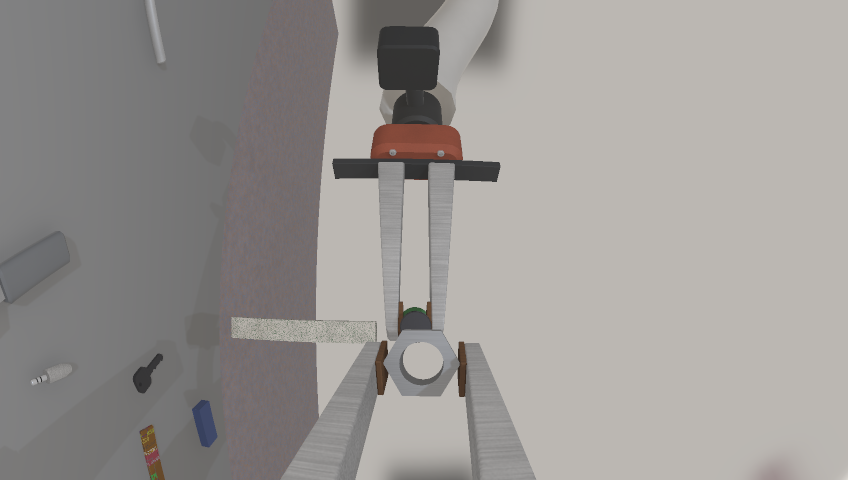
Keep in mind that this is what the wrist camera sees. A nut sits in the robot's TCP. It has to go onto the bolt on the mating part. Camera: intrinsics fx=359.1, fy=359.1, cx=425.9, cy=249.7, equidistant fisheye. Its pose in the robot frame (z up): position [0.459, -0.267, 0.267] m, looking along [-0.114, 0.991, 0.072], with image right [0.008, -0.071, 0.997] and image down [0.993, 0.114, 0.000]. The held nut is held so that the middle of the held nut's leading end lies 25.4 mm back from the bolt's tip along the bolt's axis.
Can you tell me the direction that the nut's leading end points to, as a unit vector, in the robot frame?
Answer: [0.07, 0.99, 0.11]

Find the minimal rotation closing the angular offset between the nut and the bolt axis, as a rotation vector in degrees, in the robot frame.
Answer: [-4, 0, 1]

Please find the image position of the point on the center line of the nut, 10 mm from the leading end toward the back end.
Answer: (421, 362)

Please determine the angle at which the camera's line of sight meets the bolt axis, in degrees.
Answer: 3 degrees

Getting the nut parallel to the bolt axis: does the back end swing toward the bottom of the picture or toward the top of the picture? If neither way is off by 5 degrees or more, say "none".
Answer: none

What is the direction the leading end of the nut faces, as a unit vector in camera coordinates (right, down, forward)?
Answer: [0.04, 0.18, 0.98]

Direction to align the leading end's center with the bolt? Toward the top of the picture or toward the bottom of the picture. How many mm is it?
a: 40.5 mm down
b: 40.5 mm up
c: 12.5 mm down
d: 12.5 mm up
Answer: d

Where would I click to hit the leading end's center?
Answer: (423, 359)

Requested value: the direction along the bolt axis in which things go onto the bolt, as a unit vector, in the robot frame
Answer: [0.05, 1.00, 0.03]

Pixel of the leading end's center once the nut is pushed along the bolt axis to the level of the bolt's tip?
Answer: (421, 352)

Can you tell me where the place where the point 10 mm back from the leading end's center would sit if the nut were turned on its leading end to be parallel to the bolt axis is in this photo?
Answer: (423, 363)

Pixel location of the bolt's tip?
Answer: (415, 327)

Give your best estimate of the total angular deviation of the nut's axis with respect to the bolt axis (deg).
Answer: 5 degrees
